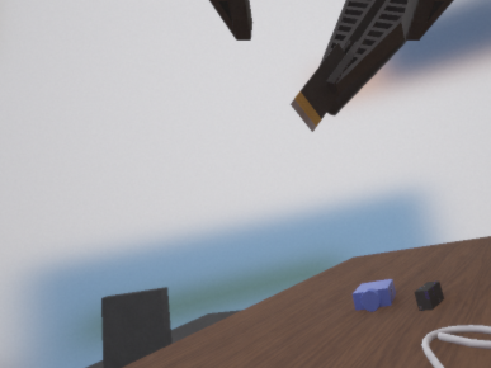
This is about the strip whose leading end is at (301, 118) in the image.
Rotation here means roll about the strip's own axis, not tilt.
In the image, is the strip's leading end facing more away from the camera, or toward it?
Toward
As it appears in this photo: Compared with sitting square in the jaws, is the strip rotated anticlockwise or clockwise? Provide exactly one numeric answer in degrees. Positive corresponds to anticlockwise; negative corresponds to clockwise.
17
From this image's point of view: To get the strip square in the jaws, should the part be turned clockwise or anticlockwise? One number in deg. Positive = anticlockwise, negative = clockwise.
-17
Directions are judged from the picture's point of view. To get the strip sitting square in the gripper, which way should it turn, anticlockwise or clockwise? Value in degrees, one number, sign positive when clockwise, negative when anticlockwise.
17
